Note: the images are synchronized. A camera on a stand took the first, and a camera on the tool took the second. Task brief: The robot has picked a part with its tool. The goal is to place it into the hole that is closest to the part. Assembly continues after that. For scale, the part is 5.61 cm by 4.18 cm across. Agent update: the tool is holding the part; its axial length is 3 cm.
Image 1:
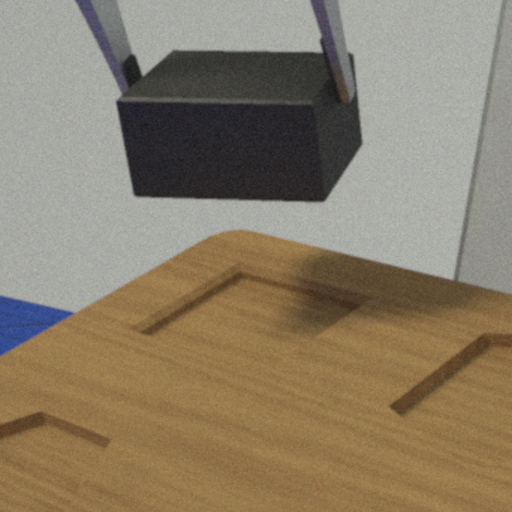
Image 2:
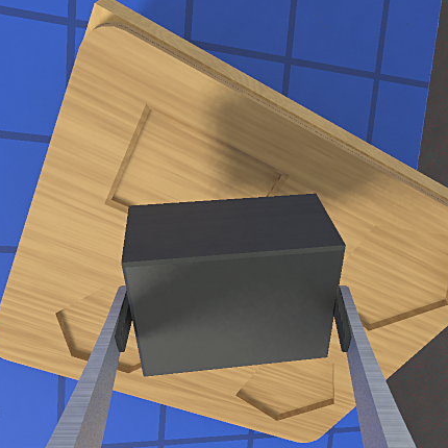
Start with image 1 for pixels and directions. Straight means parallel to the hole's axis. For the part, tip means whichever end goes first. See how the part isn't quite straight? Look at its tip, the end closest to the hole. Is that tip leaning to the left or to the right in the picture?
Left

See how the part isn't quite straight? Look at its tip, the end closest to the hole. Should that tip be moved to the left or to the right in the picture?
Right

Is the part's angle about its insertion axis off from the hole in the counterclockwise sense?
Yes.

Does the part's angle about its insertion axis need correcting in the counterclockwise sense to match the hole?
No.

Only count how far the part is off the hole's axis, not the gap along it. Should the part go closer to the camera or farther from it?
Farther

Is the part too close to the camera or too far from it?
Too close

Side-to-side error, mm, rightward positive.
11.5 mm

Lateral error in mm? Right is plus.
11.5 mm

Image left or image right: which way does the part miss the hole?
Image right
